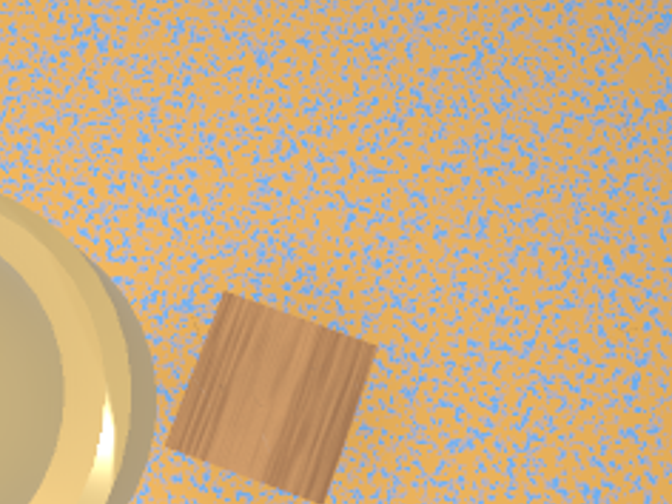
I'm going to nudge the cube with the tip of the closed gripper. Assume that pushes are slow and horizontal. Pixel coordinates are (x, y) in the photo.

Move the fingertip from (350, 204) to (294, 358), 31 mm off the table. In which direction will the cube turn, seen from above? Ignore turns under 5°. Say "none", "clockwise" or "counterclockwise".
none
